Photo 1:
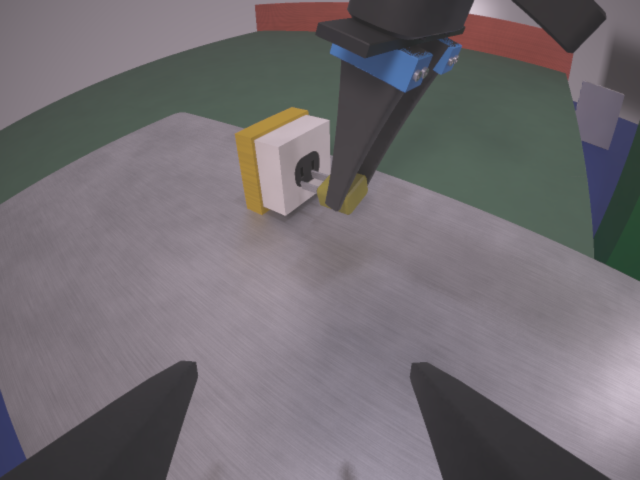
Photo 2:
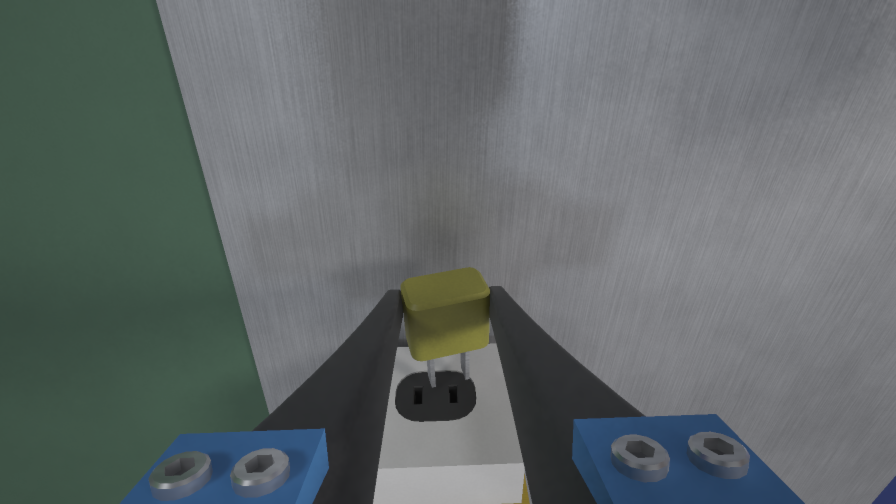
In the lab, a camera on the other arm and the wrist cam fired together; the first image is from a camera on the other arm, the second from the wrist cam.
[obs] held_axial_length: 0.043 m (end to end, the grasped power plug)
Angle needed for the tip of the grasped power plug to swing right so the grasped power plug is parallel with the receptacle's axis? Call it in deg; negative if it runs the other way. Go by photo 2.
0
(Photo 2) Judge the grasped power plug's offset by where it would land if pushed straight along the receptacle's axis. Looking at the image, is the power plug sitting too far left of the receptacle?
No
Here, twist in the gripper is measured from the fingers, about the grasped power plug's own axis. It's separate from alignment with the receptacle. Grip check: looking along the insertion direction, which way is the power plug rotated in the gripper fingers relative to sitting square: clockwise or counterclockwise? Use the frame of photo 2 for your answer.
Counterclockwise
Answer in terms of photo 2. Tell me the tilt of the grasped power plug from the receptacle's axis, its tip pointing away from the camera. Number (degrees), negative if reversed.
2
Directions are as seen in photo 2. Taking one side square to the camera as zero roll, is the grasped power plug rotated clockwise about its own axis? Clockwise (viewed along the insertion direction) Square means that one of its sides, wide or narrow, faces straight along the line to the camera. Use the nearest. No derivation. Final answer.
No
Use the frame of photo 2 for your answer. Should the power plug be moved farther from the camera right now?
No
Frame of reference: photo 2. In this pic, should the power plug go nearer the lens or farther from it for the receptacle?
Nearer
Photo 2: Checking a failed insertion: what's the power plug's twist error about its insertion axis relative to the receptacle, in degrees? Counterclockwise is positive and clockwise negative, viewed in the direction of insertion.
14°
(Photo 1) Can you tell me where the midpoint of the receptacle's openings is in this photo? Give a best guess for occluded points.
[307, 168]
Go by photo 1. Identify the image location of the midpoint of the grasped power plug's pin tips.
[306, 179]
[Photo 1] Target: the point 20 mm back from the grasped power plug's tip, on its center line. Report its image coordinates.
[329, 186]
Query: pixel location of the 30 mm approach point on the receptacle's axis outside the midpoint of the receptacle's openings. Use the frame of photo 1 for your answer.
[342, 180]
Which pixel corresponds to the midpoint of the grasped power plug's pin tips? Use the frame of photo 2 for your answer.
[448, 377]
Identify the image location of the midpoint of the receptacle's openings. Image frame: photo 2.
[435, 394]
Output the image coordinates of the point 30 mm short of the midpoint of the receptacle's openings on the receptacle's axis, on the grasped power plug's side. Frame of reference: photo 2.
[431, 331]
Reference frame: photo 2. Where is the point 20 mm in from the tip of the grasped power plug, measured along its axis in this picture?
[446, 337]
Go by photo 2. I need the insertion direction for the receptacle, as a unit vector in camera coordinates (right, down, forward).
[0.03, 0.85, 0.53]
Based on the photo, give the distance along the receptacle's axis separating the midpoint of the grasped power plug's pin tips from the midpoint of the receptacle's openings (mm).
2.5
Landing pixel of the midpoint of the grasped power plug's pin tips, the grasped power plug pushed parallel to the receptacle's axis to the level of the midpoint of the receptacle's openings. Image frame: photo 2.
[448, 382]
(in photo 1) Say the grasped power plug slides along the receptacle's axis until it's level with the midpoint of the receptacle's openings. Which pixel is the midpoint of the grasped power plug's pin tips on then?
[304, 178]
